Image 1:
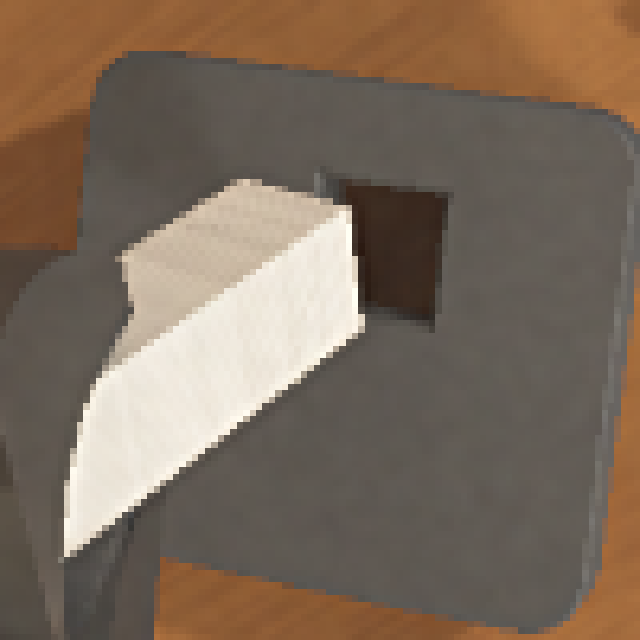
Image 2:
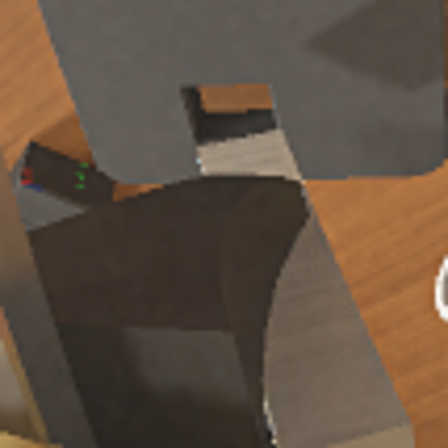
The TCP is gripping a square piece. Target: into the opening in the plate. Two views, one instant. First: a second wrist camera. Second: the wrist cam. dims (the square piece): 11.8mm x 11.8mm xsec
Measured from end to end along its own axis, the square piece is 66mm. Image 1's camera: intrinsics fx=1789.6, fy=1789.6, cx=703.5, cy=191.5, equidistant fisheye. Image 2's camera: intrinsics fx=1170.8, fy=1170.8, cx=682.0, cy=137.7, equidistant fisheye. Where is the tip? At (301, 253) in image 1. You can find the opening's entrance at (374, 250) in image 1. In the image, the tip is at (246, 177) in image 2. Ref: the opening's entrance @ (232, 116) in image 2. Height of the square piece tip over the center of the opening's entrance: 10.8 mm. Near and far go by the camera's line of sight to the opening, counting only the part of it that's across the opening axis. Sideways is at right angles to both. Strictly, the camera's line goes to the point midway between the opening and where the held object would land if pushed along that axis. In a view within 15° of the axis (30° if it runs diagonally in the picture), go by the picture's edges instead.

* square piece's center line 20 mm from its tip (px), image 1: (146, 361)
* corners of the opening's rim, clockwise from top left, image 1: (320, 177), (443, 195), (428, 325), (306, 305)
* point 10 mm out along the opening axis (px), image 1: (336, 260)
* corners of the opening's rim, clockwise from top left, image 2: (184, 89), (267, 86), (278, 142), (199, 144)
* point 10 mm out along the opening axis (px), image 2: (225, 172)
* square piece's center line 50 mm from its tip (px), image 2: (321, 390)
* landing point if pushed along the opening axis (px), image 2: (253, 117)
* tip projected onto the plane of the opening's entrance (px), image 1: (343, 243)
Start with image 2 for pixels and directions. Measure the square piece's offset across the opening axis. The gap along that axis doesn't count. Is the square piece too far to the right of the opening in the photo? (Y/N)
Y
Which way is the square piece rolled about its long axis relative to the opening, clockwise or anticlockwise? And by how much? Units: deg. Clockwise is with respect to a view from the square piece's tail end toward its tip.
0 degrees
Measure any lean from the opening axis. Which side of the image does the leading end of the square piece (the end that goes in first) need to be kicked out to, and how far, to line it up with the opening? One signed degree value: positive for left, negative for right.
-10°
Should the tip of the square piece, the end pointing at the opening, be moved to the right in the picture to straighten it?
Yes
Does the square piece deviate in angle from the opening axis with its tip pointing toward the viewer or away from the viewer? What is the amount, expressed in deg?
away, 28 degrees
